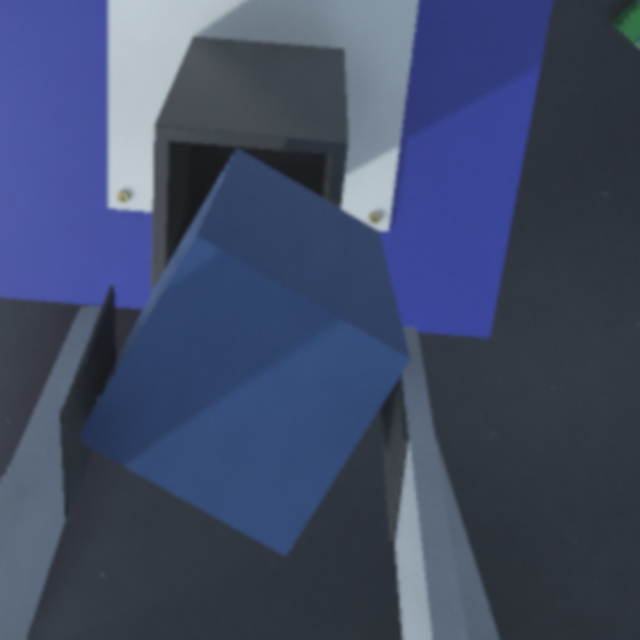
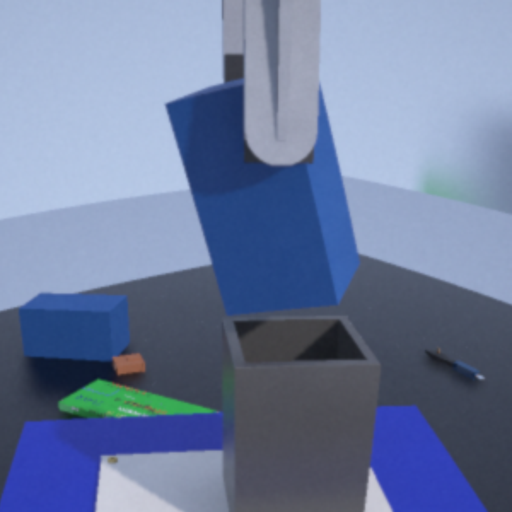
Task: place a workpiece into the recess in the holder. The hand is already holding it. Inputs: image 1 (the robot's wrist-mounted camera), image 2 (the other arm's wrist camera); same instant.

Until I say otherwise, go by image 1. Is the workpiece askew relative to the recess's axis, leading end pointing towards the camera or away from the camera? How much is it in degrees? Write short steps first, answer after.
If it were straight, the workpiece would be seen about 32° from end-on
It's seen about 18° from end-on
Its tail end leans 32 - 18 = 14° towards the camera, so its leading end points away from the camera
Answer: 14 degrees away
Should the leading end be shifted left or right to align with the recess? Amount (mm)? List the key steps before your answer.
Leading end at (266, 258), recess at (246, 219)
Gap along the axis ≈ 18.0 mm
Pushed straight in, it lands at (270, 222)
Its miss has a component of 25.1 px right
Scale that way ≈ 3.65 px/mm
Offset = 25.1 / 3.65 = 6.9 mm
Answer: 6.9 mm left
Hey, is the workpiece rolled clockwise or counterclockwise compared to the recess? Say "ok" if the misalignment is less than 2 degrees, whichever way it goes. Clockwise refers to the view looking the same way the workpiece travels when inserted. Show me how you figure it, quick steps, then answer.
Across its leading end, its midline runs from (195, 217) to (336, 298)
Matched to the recess, that would run from (185, 251) to (348, 265)
So it's rolled about 26° clockwise
Answer: clockwise
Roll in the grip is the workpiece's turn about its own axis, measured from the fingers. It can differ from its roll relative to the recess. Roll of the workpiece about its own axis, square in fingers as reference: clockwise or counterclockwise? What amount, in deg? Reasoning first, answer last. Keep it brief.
Across its leading end, its midline runs from (195, 217) to (336, 298)
Square in the fingers, that would run from (185, 252) to (348, 263)
So it's rolled about 27° clockwise
Answer: 27 degrees clockwise
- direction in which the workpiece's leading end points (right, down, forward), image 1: [0.02, -0.12, 0.99]
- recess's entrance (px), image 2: (296, 338)
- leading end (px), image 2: (296, 287)
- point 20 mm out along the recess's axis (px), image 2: (298, 288)
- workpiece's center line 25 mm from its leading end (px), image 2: (280, 225)
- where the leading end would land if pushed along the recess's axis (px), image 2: (294, 332)
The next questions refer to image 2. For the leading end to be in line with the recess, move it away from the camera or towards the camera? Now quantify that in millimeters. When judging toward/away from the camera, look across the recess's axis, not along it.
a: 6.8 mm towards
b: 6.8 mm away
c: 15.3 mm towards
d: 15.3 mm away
a
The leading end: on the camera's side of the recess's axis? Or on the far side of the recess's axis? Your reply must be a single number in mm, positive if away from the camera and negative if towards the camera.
6.8
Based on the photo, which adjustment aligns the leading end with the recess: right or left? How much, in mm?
0.8 mm right
